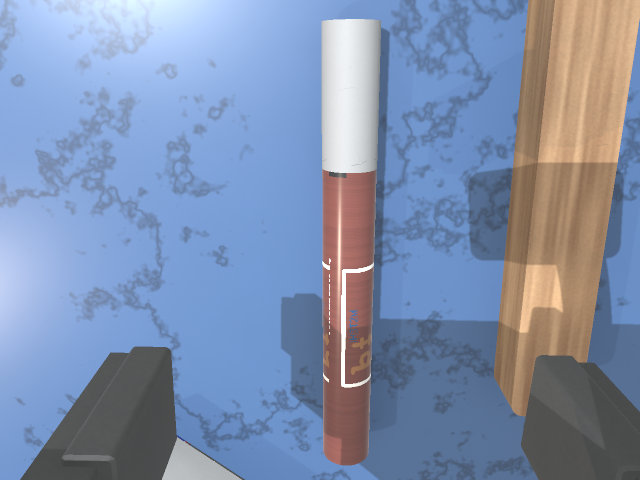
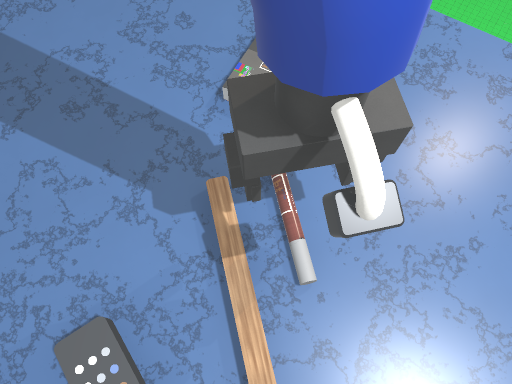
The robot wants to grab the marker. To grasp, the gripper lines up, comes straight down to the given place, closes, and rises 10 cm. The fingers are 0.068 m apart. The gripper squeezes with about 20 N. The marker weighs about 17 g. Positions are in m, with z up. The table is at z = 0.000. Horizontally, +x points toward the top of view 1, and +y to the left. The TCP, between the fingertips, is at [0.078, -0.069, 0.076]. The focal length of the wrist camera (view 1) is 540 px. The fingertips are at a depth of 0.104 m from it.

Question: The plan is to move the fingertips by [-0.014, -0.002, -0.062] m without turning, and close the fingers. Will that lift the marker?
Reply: No

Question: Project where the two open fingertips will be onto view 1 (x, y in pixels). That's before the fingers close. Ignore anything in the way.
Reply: [236, 315] and [454, 320]

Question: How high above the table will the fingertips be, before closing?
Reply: 0.014 m
